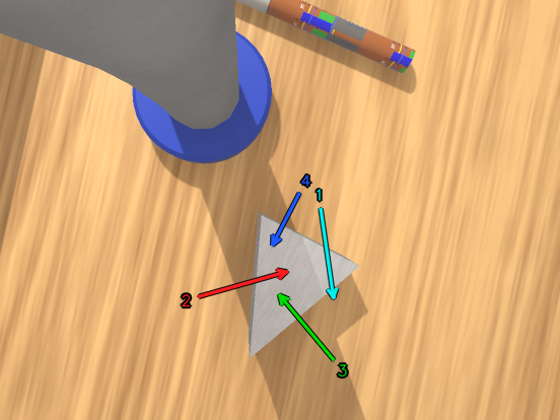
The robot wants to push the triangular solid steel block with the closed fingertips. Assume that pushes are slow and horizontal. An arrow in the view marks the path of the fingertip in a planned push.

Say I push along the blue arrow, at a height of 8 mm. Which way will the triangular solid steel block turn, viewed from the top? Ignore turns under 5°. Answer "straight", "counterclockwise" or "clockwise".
counterclockwise
